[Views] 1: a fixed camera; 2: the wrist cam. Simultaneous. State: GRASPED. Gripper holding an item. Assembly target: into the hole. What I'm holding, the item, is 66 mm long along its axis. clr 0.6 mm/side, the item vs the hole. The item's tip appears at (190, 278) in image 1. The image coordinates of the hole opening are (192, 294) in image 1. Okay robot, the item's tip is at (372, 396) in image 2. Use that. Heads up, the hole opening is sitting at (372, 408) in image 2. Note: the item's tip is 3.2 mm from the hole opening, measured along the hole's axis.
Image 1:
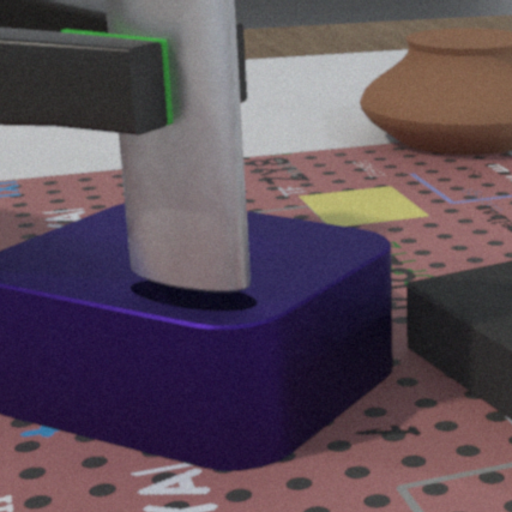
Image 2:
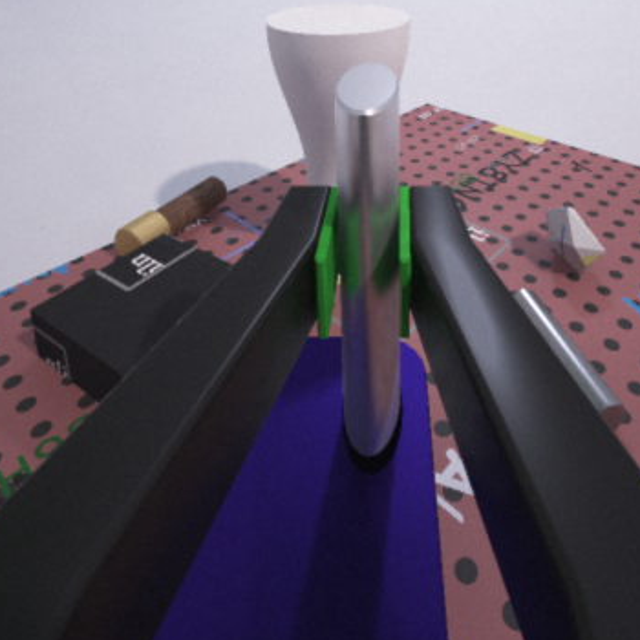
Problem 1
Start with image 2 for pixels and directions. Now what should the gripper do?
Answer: It's lined up and straight, so slide it straight in.
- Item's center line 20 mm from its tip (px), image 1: (182, 172)
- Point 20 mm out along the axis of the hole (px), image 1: (184, 189)
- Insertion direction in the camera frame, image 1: [0.00, 0.94, 0.35]
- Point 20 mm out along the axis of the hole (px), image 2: (371, 324)
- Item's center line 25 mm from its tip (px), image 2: (370, 288)
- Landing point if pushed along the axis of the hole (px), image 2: (372, 409)
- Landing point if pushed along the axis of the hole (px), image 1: (191, 294)
